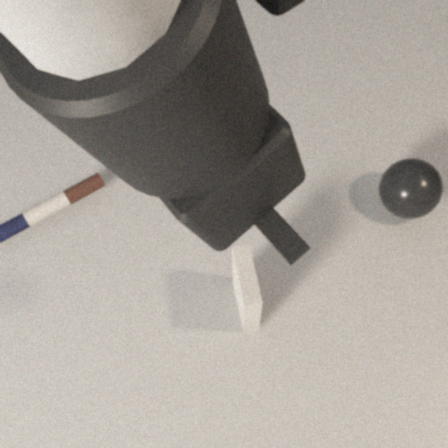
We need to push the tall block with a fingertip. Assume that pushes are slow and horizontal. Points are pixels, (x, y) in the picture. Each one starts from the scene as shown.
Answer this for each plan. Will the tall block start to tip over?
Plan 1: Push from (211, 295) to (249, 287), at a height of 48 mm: Yes
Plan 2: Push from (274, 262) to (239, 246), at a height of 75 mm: Yes
